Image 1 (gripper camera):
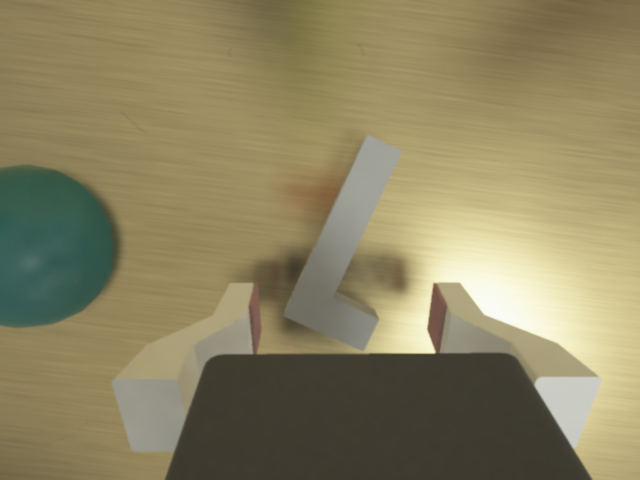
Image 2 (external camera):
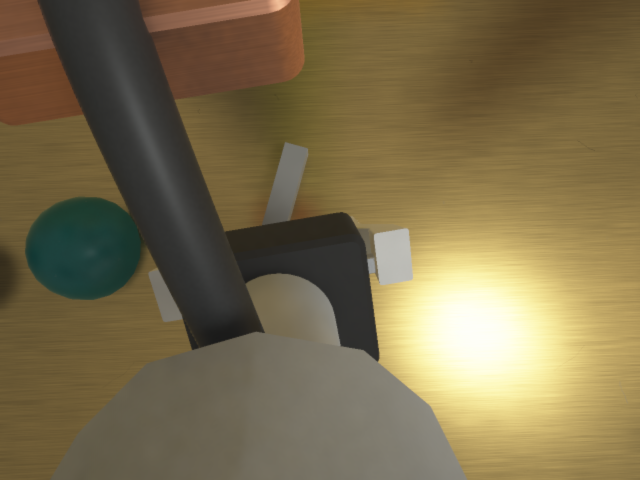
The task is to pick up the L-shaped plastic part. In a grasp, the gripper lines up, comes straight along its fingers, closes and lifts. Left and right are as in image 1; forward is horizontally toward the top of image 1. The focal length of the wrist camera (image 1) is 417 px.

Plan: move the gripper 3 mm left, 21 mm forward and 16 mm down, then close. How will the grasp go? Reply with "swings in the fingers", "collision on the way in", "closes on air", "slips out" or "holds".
holds

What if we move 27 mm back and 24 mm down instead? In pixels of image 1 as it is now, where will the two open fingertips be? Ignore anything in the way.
(268, 351) and (413, 351)

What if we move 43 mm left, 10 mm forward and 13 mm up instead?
(134, 289) and (319, 288)
